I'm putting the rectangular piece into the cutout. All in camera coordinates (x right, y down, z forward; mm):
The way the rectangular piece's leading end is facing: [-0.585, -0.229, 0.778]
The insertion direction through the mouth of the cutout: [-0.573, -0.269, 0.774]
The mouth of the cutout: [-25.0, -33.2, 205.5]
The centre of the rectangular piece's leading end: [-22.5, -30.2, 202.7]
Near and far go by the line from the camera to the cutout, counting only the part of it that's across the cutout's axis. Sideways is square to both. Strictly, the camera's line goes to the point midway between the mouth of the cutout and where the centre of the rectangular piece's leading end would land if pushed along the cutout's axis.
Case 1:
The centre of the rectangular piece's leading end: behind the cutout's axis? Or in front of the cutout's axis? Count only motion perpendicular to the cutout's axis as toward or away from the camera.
Behind
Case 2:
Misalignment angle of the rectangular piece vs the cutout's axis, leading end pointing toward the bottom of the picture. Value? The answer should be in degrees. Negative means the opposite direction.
2
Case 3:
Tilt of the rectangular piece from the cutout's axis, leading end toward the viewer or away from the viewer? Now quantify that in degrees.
0°
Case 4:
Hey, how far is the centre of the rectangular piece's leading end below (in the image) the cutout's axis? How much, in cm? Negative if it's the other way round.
0.18
